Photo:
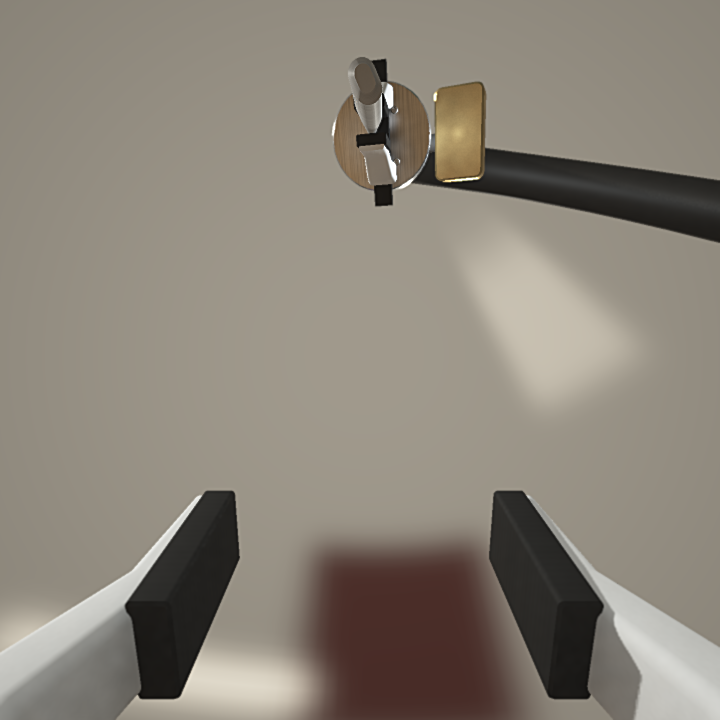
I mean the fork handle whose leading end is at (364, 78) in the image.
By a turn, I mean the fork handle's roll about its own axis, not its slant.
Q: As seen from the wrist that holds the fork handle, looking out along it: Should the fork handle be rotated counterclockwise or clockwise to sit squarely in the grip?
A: Counterclockwise
